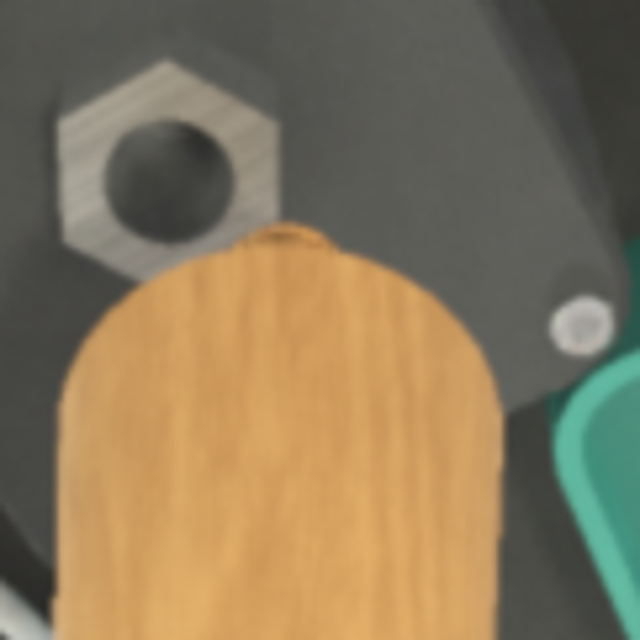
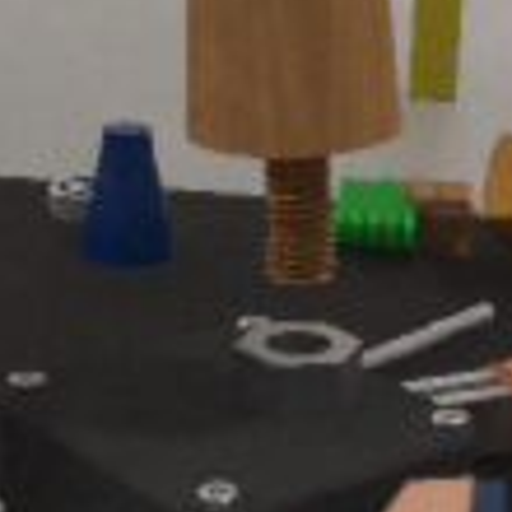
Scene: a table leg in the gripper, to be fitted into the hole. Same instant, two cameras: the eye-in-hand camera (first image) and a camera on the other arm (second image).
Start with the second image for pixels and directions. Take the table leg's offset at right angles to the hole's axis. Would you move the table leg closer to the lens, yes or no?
No
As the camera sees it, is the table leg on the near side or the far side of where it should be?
the near side
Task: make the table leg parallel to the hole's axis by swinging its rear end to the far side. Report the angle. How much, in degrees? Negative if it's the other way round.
-1
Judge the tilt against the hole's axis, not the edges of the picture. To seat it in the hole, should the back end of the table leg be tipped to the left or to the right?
right
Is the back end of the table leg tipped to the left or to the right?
left
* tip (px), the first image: (285, 281)
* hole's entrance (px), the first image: (168, 183)
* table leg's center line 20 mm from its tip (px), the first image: (280, 432)
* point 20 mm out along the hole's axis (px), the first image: (161, 298)
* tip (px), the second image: (302, 274)
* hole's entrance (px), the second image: (299, 343)
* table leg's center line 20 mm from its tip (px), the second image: (295, 139)
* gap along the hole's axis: 14.2 mm
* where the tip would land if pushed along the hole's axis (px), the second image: (299, 365)
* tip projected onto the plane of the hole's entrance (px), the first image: (283, 200)
